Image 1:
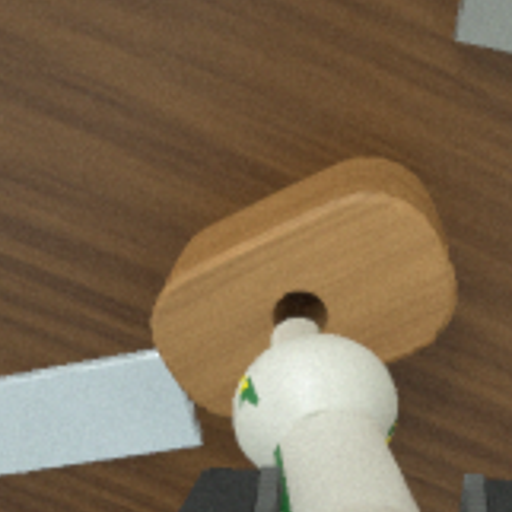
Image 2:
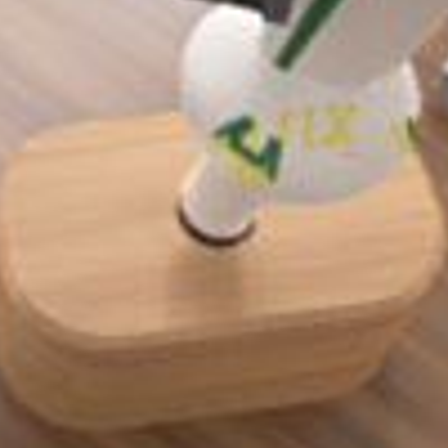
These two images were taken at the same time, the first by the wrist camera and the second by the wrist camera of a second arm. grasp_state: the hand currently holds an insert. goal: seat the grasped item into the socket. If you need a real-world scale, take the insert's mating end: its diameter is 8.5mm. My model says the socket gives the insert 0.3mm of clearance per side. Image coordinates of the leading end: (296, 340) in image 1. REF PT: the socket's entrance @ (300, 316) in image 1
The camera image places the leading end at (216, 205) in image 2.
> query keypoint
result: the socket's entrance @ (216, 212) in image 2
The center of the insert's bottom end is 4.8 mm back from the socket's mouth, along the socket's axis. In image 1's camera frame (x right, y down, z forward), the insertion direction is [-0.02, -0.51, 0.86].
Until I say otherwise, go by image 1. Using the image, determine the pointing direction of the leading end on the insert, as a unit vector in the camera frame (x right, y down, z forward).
[-0.20, -0.51, 0.84]
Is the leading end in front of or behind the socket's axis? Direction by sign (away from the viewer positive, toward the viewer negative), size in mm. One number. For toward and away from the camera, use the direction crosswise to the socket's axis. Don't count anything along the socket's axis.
2.2
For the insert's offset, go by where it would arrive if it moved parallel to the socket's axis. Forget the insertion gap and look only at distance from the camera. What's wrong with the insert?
Too far from the camera.
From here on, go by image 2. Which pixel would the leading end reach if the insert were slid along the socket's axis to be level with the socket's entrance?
(209, 227)
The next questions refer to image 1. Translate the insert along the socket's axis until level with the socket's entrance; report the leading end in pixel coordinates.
(298, 328)
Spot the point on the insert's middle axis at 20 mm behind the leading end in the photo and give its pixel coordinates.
(312, 400)
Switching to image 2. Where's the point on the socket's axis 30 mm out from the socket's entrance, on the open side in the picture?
(266, 50)
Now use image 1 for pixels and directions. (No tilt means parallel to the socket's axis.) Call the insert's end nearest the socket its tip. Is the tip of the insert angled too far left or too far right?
Too far left
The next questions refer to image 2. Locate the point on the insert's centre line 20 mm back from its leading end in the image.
(285, 110)
